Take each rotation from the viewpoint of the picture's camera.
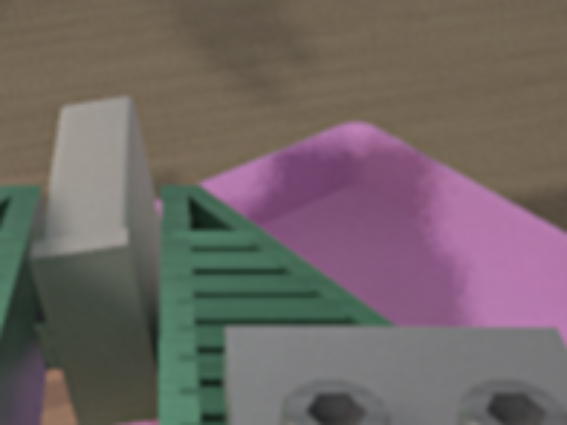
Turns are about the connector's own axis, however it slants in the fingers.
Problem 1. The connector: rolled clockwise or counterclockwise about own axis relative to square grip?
counterclockwise
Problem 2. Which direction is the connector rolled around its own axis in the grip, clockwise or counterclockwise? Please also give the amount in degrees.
counterclockwise, 10.3°
